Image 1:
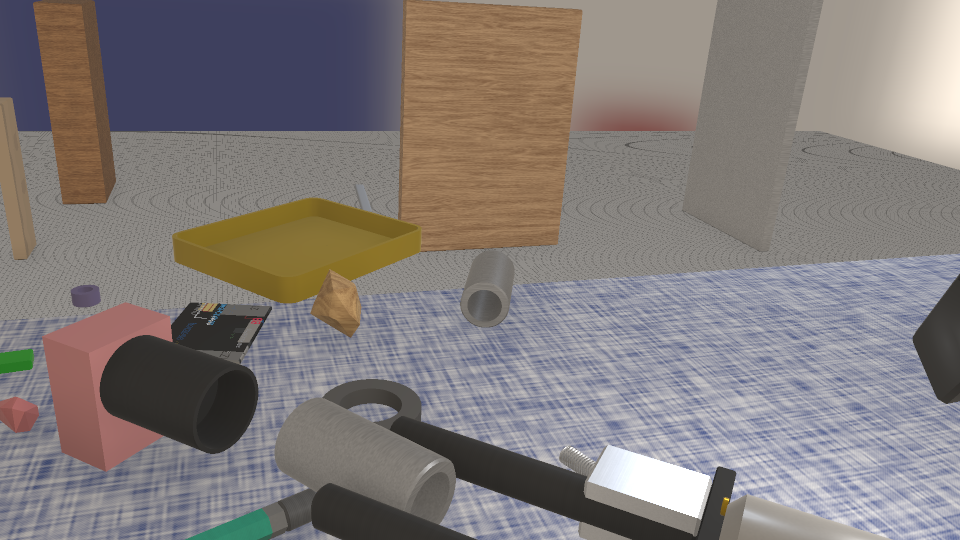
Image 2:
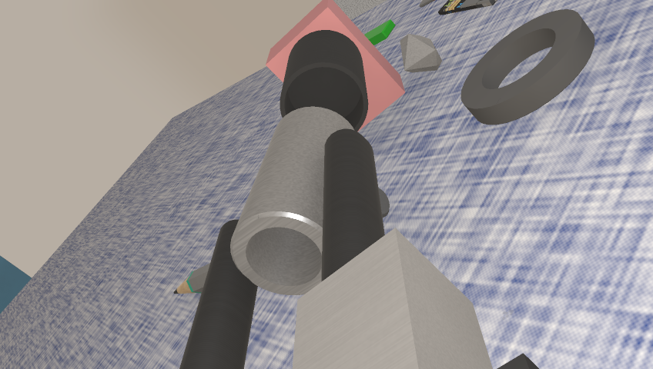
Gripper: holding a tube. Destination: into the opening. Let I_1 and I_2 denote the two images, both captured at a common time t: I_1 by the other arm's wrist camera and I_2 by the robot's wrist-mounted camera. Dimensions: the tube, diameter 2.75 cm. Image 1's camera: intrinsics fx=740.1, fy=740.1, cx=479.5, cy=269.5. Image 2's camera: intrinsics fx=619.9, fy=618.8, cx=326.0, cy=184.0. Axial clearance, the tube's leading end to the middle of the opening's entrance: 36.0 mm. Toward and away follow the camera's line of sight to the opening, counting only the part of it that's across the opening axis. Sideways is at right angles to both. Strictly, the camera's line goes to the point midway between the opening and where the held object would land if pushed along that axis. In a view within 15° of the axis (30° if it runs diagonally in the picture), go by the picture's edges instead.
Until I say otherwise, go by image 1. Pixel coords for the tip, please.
(306, 436)

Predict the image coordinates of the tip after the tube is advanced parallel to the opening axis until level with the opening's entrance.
(224, 406)

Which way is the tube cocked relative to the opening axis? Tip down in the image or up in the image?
Up

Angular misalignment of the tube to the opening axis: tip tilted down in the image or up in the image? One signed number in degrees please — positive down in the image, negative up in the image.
-6.3

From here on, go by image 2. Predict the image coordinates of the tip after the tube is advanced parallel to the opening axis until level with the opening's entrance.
(318, 104)

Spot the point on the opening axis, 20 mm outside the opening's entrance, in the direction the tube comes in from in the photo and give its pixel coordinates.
(323, 126)

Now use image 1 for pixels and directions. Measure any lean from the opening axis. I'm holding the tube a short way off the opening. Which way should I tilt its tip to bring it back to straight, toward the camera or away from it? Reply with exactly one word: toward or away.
toward

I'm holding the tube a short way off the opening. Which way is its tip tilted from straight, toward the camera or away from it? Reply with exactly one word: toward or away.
away

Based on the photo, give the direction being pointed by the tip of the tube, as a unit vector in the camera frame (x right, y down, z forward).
[-0.82, -0.26, 0.52]

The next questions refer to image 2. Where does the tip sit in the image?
(315, 145)

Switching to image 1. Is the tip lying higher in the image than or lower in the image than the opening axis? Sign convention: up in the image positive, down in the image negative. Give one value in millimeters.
0.6

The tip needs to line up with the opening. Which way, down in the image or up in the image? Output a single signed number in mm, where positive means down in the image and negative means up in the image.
0.6

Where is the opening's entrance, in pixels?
(227, 409)

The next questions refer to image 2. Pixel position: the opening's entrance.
(323, 105)

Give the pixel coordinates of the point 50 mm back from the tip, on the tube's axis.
(286, 248)

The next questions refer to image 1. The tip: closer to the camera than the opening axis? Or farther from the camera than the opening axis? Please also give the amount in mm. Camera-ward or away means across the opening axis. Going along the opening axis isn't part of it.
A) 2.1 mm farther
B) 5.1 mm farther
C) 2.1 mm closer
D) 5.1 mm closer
C

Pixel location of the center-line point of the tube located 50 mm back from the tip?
(421, 497)

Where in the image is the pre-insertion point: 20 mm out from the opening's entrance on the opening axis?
(271, 425)

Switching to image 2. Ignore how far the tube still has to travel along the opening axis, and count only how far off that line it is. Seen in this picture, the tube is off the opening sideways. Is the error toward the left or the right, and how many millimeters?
Toward the left, 2.1 mm

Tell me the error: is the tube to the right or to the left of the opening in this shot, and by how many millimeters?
To the left, 2.1 millimeters

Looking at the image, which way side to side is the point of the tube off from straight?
Right
